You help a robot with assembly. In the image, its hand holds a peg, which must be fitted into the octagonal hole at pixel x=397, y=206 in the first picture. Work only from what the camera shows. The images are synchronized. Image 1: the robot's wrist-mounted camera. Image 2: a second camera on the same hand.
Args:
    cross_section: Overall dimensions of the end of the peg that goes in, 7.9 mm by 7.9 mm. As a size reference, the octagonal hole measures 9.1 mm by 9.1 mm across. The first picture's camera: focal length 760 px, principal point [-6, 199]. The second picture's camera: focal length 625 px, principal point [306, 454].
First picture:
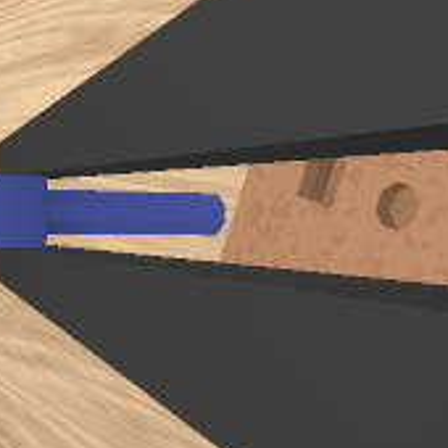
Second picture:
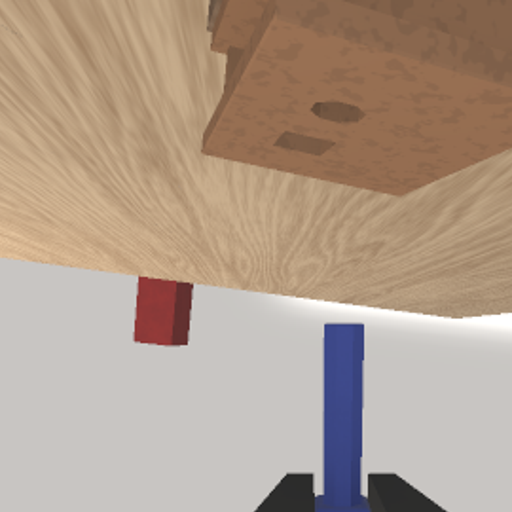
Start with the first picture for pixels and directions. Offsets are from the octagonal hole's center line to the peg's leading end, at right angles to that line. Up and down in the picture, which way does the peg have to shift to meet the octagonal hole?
Up

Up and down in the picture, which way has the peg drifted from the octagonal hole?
Down

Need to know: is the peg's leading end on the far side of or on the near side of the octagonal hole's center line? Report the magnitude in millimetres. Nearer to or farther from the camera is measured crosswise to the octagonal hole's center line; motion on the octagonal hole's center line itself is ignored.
10.8 mm to the far side

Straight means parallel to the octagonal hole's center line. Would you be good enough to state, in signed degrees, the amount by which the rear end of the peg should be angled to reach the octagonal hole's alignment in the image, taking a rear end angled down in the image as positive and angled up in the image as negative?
-7°

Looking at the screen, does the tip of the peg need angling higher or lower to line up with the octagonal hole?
Lower

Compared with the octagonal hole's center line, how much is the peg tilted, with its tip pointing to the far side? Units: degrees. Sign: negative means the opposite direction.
-2

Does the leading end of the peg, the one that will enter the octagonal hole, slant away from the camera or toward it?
toward
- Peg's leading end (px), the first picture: [213, 214]
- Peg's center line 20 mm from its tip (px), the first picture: [122, 213]
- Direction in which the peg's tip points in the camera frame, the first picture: [0.94, 0.02, 0.35]
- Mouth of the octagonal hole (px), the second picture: [337, 112]
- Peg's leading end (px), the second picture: [343, 323]
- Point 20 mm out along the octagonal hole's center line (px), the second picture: [323, 232]
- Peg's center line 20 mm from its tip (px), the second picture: [342, 421]
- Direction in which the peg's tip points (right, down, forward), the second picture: [0.00, -0.98, -0.22]
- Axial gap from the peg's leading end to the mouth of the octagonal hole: 34.8 mm
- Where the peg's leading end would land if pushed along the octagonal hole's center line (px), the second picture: [368, 139]
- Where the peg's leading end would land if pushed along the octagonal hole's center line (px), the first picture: [345, 236]
